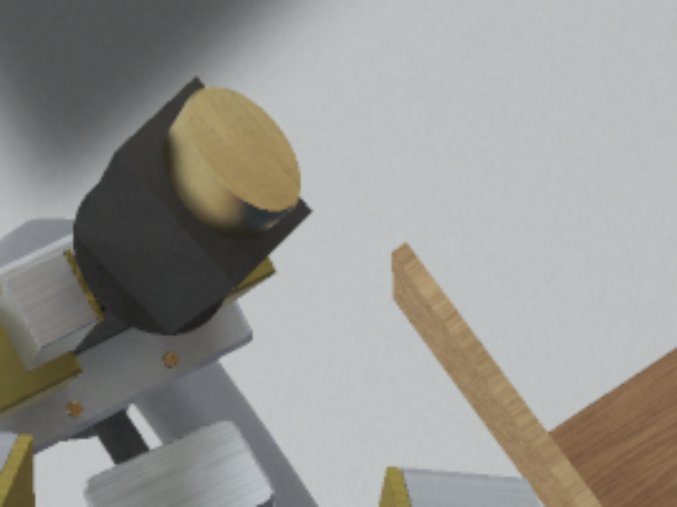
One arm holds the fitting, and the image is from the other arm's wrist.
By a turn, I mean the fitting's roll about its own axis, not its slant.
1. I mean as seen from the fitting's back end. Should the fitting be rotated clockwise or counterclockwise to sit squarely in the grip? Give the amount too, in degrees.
17 deg counterclockwise

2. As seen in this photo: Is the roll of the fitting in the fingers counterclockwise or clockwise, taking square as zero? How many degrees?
17 deg counterclockwise

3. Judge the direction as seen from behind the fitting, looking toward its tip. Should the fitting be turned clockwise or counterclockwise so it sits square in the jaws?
Counterclockwise
